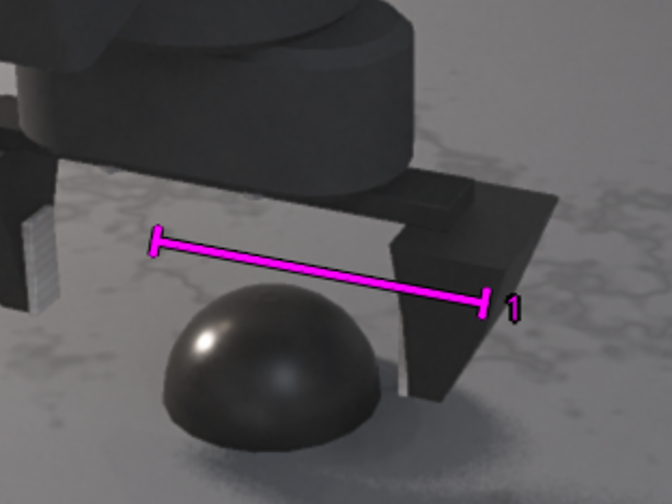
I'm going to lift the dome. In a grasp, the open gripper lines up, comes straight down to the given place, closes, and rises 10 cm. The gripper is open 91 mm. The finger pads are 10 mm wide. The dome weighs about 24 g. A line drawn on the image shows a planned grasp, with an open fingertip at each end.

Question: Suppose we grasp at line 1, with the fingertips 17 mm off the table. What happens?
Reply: The fingers miss it, and close on air.
